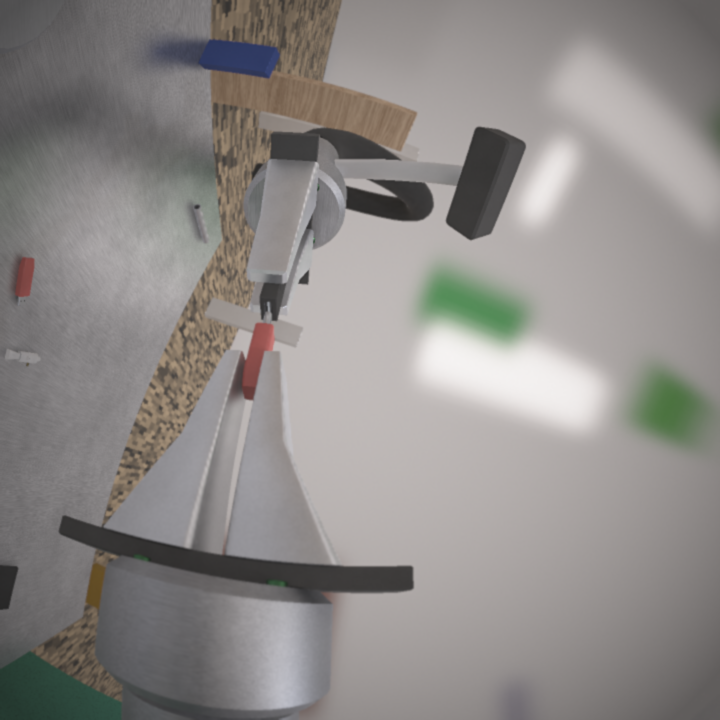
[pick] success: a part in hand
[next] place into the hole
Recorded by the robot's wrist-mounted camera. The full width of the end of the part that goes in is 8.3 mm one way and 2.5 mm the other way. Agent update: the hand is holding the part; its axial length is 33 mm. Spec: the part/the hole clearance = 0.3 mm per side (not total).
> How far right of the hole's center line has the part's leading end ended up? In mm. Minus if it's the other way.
0.9

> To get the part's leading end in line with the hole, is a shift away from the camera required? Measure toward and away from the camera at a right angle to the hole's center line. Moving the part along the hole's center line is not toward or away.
no

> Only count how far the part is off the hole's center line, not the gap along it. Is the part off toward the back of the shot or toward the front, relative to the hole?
Toward the back

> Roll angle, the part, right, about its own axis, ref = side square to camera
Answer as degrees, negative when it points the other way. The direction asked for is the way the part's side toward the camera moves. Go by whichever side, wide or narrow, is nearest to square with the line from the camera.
-11

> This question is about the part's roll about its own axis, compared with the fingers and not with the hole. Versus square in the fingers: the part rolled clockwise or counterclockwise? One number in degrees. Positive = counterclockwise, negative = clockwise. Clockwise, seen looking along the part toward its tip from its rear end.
-8
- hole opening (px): [268, 309]
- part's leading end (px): [268, 318]
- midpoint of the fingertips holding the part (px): [257, 363]
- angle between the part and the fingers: 2 degrees
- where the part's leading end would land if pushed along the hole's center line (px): [269, 313]
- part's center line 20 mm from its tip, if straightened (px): [258, 359]
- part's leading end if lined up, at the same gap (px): [267, 315]
